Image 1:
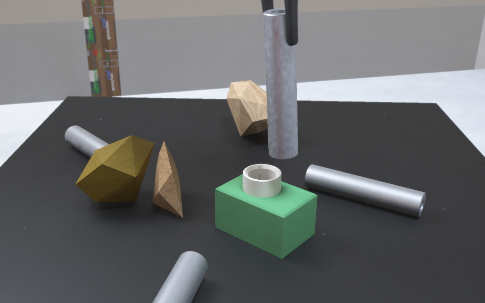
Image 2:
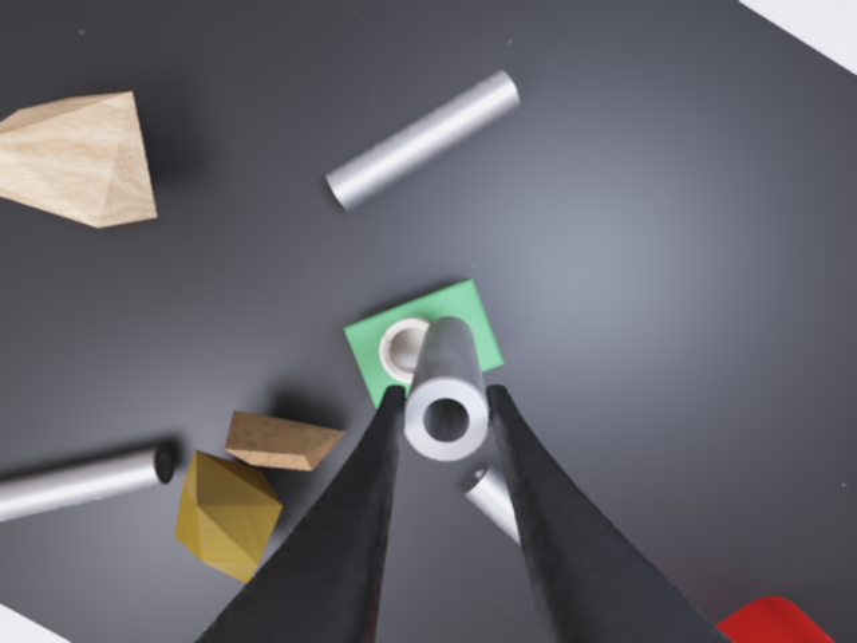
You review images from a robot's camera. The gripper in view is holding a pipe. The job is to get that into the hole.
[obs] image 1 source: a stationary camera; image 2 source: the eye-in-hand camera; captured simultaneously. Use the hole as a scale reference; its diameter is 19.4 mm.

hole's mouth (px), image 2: (411, 351)
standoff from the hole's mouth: 19.1 mm
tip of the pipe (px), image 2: (448, 340)
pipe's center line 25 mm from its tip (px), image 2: (448, 355)
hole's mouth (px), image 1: (262, 172)
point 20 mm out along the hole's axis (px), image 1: (263, 145)

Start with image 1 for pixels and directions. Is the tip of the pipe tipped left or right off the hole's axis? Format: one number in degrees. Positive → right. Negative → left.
4

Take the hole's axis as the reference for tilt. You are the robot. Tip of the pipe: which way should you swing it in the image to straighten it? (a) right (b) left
b
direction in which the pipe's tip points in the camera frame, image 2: [0.03, -0.16, 0.99]
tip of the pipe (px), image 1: (283, 152)
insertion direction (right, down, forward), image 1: [-0.01, 0.91, 0.42]
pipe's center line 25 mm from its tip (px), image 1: (282, 117)

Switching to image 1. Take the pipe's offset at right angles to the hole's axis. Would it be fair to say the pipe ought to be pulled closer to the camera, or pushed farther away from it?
pushed

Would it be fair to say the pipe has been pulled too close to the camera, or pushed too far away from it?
pulled
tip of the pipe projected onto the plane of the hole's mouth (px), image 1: (282, 178)
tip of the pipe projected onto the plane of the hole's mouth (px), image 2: (447, 335)

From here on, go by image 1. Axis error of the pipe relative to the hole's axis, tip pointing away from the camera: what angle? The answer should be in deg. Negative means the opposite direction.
1

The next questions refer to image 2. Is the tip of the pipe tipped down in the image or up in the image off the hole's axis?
up
